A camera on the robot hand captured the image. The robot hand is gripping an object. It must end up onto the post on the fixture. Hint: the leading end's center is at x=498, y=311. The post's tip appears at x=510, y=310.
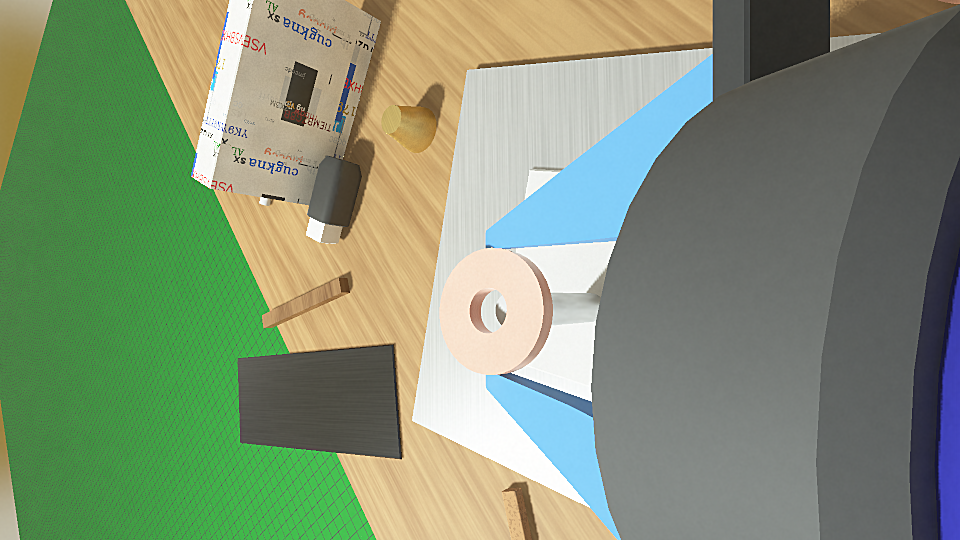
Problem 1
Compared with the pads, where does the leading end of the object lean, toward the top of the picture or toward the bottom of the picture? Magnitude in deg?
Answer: Down, 6°
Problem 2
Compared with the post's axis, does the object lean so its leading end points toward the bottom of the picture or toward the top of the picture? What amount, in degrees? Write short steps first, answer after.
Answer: Leading end at x=498, y=311
10 mm back along its center line: x=479, y=309
If it were straight, that would be at x=479, y=312
The difference has a component of 2.2 px toward the top of the picture
At about 3.46 px/mm, that's 2.2 / 3.46 = 0.6 mm
Its tail end leans asin(0.6 / 10) = 3° that way, so its leading end points toward the bottom of the picture
=> Down, 3°
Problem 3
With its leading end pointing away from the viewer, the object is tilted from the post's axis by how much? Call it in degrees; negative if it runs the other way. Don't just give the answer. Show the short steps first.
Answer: Leading end at x=498, y=311
10 mm back along its center line: x=479, y=309
If it were straight, that would be at x=479, y=312
The difference has a component of 0.3 px toward the viewer
At about 2.77 px/mm, that's 0.3 / 2.77 = 0.1 mm
Its tail end leans asin(0.1 / 10) = 1° that way, so its leading end points away from the viewer
=> 1
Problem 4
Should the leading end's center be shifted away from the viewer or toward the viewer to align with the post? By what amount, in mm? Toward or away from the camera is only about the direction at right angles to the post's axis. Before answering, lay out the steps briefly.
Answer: Leading end at x=498, y=311, post at x=510, y=310
Gap along the axis ≈ 1.3 mm
Pushed straight on, it lands at x=501, y=311
Its miss has a component of 9.6 px away from the viewer
Scale that way ≈ 2.72 px/mm
Offset = 9.6 / 2.72 = 3.5 mm
=> Toward, 3.5 mm
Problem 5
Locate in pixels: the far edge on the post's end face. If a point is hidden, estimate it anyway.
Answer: x=495, y=311
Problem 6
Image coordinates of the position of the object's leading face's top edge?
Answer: x=498, y=250
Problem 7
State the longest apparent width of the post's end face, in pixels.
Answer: 37 px
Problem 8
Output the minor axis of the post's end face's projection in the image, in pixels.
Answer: 31 px
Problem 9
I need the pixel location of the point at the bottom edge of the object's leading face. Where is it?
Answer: x=499, y=373
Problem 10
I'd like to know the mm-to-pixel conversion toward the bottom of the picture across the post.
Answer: 3.3
